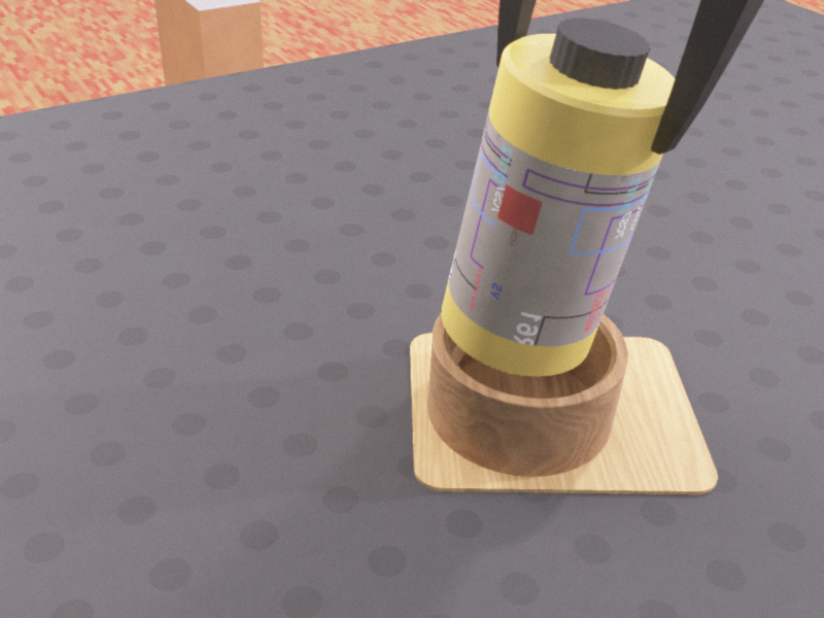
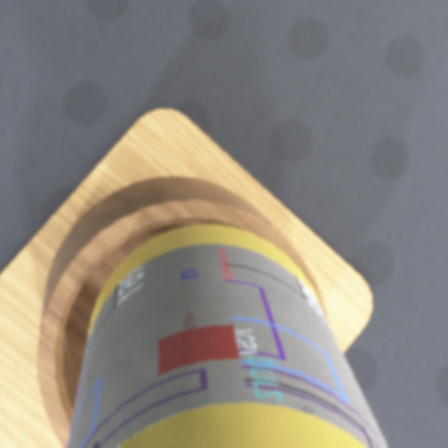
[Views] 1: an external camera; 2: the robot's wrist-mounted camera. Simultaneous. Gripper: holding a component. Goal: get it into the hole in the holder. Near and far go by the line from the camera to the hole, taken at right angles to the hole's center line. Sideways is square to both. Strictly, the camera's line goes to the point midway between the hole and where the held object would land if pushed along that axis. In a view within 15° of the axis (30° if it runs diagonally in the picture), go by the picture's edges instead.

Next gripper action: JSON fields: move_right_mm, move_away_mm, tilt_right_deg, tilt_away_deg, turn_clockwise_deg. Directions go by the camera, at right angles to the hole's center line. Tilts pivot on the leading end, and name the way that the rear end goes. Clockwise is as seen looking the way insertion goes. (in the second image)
{"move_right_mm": -6.3, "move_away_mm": 3.9, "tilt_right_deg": 7, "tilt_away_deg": -2, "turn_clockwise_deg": 0}
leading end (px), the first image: (515, 328)
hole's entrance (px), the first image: (529, 340)
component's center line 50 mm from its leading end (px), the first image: (544, 231)
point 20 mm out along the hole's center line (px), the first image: (535, 303)
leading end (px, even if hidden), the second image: (206, 339)
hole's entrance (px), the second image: (187, 352)
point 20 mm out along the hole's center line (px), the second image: (197, 381)
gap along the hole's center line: 7.3 mm
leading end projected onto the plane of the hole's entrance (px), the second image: (202, 329)
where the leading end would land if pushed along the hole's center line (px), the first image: (513, 341)
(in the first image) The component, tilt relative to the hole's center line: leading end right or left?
left
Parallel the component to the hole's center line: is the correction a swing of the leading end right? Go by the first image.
yes
